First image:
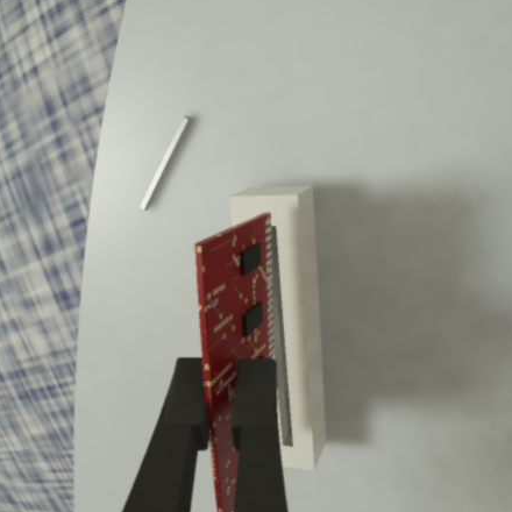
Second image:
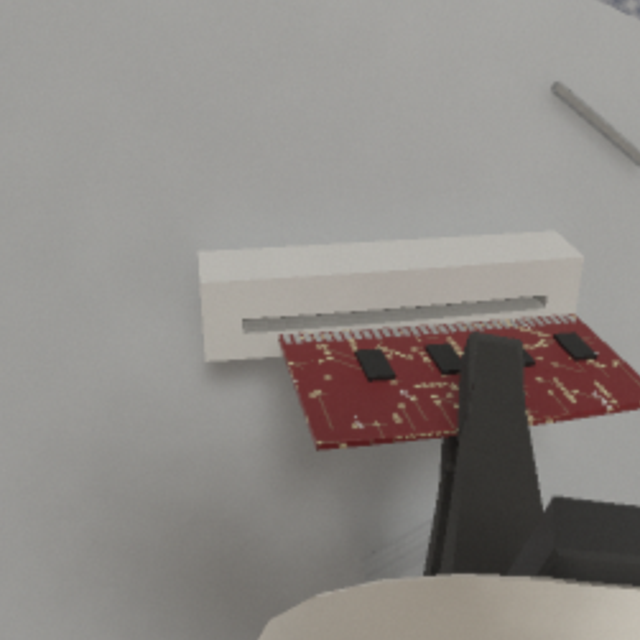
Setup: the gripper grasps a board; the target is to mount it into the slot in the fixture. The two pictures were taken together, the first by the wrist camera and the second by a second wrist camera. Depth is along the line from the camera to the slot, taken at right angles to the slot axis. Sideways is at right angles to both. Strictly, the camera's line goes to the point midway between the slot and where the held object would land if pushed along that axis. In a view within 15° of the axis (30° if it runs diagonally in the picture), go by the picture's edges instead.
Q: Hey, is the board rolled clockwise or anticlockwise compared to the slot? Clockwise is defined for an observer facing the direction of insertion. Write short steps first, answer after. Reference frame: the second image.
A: Across its leading end, its midline runs from [284, 337] to [568, 316]
Matched to the slot, that would run from [284, 343] to [569, 311]
So it's rolled about 2° clockwise
So: clockwise

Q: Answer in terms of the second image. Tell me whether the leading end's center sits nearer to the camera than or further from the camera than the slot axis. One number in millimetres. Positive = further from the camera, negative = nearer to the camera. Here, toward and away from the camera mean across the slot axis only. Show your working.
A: The second image: leading end at [435, 327], slot at [402, 314]
The first image: leading end at [271, 337], slot at [279, 346]
Let g be the gap along the axis, d the offset away from the second image's camera, and s the offset to the right in the second image
s ≈ 4.8 mm
In the second image it looks 5.7 mm out along the axis: 0.53 g + 0.85 d - 0.02 s = 5.7
In the first image it looks -0.6 mm out along the axis: 0.52 g - 0.78 d - 0.36 s = -0.6
Solving: g = 6.4 mm, d = 2.8 mm
So: 2.8

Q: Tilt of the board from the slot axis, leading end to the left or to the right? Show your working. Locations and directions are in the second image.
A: Leading end at [435, 327]
10 mm back along its center line: [452, 350]
If it were straight, that would be at [450, 352]
The difference has a component of 2.5 px to the right
At about 5.1 px/mm, that's 2.5 / 5.1 = 0.5 mm
Its tail end leans asin(0.5 / 10) = 3° that way, so its leading end points to the left
So: left
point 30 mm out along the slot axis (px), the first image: [239, 401]
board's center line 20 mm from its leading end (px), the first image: [241, 369]
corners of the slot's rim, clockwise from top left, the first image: [263, 226], [276, 225], [293, 447], [282, 445]
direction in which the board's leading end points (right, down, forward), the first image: [0.30, -0.24, 0.92]
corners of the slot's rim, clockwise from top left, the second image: [242, 319], [547, 295], [545, 308], [243, 333]
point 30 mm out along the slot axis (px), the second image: [444, 392]
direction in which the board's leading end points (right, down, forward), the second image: [-0.28, -0.34, 0.90]
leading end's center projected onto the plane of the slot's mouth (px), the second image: [426, 313]
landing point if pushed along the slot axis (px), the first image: [278, 327]
